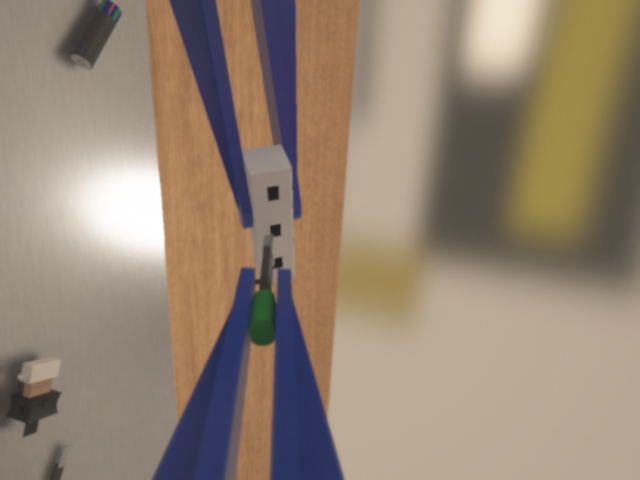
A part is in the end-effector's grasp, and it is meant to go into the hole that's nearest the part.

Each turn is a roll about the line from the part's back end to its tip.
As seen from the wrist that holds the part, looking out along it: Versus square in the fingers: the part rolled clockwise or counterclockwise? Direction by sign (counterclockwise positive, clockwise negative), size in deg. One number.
9
